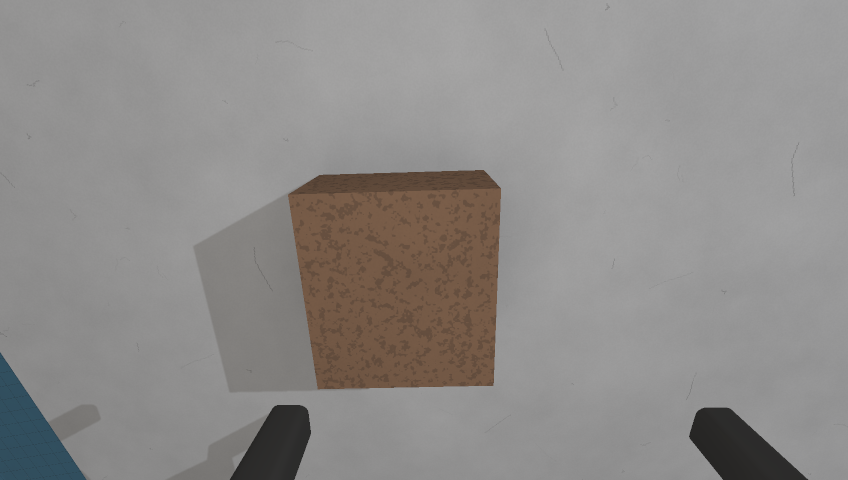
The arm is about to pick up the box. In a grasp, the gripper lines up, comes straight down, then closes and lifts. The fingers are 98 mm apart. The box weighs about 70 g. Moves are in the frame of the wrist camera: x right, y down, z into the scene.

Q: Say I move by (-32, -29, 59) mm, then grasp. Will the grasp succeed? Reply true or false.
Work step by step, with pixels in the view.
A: Open fingertips: (274, 284) and (512, 285)
Their height above the table: 35 mm
Way in: clear.
The fingers overlap it by 7 mm from their tips.
Width at the pads: 76 mm
Once gripped, the pads press on it head-on.
Weight: about 70 g
Center of mass: (403, 276), 3 mm horizontally from the middle of where it's gripped
The pads can hold that.
Answer: true

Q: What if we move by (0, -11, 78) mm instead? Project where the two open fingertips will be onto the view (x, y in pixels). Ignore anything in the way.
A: (360, 316) and (571, 317)

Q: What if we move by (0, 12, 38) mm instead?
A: (342, 402) and (615, 404)
